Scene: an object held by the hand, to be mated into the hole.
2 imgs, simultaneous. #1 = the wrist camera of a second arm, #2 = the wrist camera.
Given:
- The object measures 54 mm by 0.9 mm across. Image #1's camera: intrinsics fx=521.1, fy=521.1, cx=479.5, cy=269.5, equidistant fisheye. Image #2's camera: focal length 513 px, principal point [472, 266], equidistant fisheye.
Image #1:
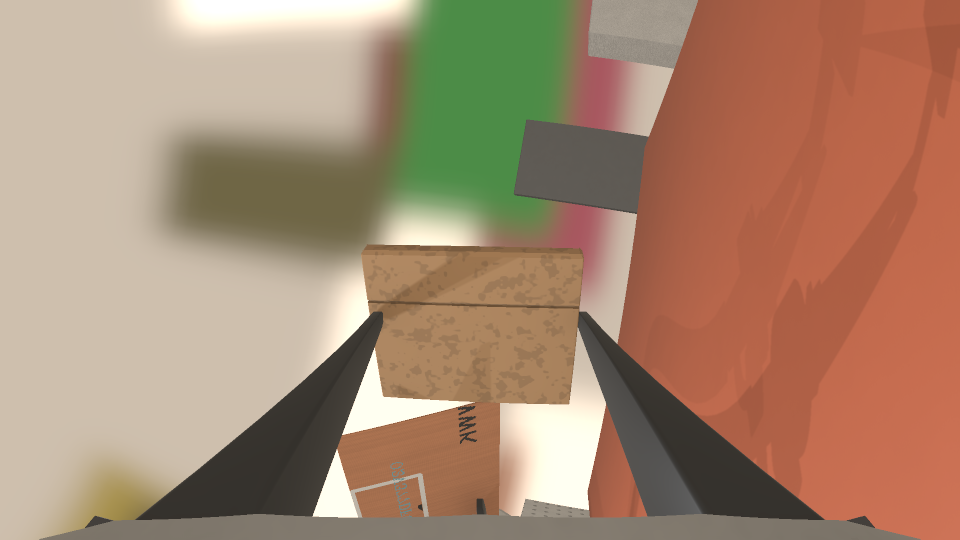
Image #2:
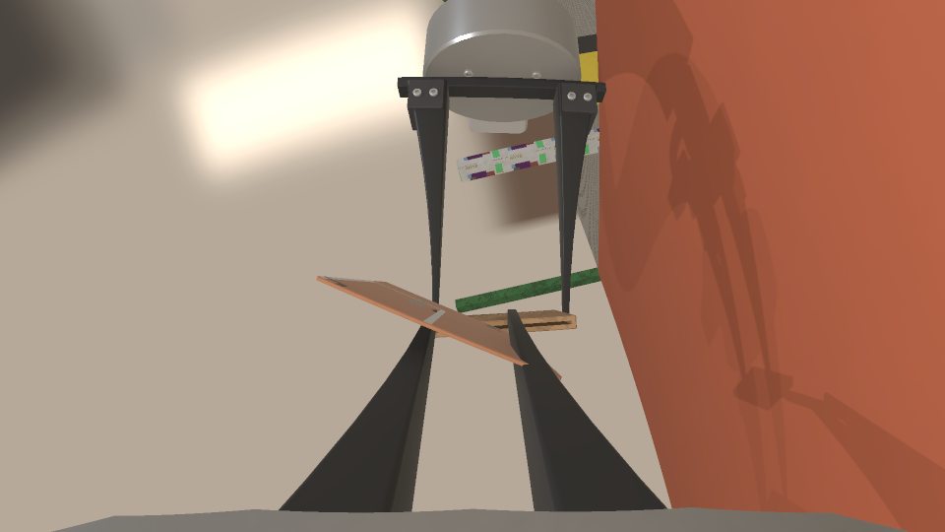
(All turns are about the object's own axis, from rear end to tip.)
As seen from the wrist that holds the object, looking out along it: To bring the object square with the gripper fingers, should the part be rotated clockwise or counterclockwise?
Counterclockwise
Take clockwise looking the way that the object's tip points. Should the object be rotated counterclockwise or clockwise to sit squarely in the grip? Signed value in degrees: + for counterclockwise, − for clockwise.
22.5
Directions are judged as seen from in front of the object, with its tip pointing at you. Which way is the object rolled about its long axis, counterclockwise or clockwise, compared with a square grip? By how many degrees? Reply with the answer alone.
Counterclockwise, 22.5°
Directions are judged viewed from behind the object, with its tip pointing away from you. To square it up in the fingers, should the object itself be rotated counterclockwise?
Yes
